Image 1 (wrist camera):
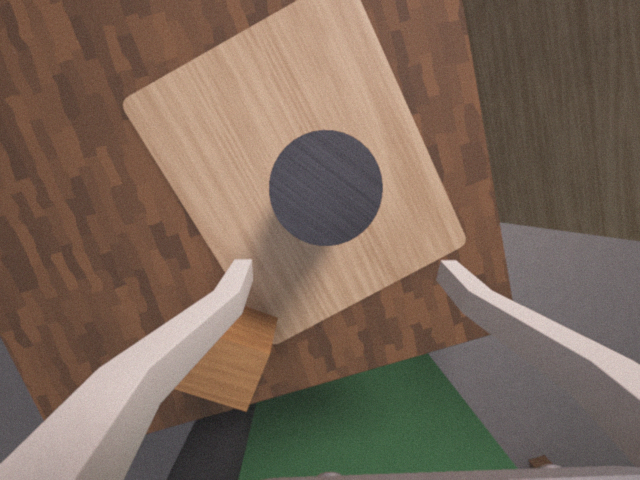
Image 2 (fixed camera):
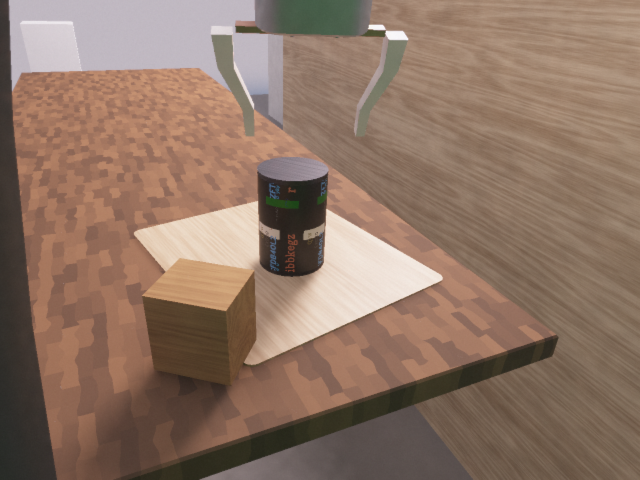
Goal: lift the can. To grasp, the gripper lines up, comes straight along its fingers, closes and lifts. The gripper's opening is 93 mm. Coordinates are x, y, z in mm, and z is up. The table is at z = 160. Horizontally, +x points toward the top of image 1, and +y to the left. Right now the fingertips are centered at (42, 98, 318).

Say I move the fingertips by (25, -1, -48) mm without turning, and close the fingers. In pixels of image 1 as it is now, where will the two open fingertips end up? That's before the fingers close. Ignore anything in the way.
(266, 212) and (408, 214)

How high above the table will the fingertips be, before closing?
110 mm

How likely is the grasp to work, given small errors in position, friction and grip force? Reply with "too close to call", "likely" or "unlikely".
unlikely

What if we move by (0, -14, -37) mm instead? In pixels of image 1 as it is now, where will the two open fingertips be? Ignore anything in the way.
(286, 253) and (431, 254)

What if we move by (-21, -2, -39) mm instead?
(269, 285) and (411, 285)

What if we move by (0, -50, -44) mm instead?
(343, 251) and (480, 252)

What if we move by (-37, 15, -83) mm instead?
(254, 287) and (369, 287)

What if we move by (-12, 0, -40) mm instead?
(265, 271) and (408, 271)

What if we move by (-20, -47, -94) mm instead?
(331, 262) and (438, 263)

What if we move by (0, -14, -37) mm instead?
(285, 254) and (431, 255)

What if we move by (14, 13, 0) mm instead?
(224, 241) and (415, 243)
